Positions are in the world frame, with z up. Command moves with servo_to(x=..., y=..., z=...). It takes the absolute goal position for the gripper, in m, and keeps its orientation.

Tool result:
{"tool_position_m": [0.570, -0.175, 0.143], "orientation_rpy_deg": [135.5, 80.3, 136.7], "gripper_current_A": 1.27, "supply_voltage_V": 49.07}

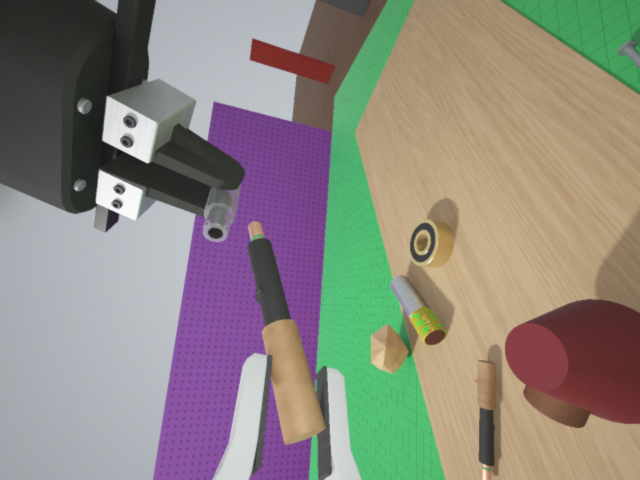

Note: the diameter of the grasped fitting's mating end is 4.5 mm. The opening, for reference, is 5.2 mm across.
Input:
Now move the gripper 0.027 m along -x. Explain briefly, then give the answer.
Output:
Now at [0.570, -0.175, 0.143]
Move by [-0.027, 0.000, 0.000]
x: 0.570 - 0.027 = 0.543
y: -0.175 + 0.000 = -0.175
z: 0.143 + 0.000 = 0.143
Answer: servo_to(x=0.543, y=-0.175, z=0.143)
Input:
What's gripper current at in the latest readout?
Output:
1.27 A
